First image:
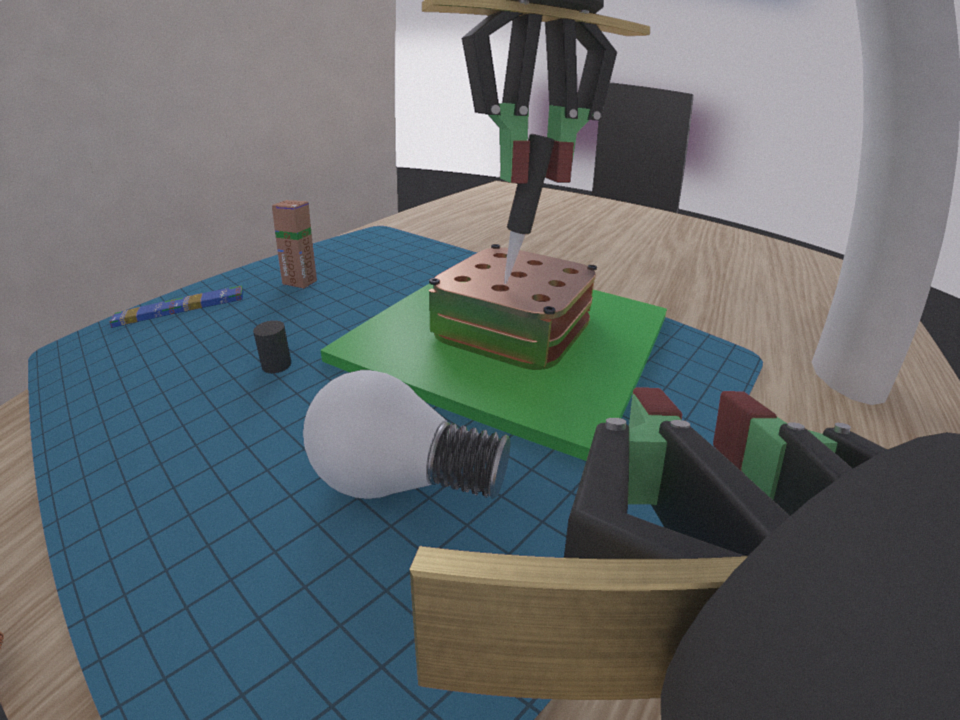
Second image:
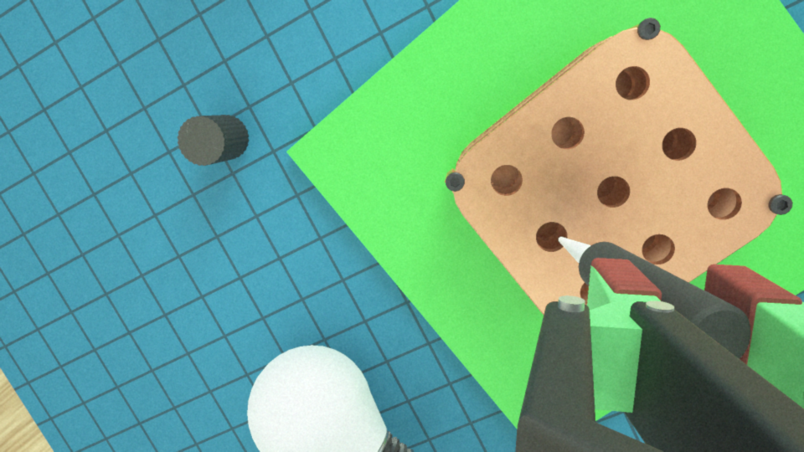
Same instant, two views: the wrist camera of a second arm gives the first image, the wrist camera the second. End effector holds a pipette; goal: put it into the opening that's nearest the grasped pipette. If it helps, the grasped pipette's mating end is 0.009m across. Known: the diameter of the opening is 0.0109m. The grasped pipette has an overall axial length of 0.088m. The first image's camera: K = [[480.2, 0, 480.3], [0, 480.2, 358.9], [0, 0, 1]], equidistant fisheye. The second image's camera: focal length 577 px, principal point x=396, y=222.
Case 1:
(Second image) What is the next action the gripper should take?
Swing the pipette's tail end 12° left, pivoting on its tip. Shift the pipette 3 mm left. Then guide it straight in.
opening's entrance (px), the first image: x=500, y=288
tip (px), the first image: x=505, y=283
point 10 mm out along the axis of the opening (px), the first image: x=501, y=272
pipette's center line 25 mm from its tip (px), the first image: x=515, y=243
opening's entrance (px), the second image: x=551, y=237
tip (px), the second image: x=560, y=239
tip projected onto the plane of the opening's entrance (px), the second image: x=559, y=237
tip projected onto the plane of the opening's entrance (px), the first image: x=504, y=287
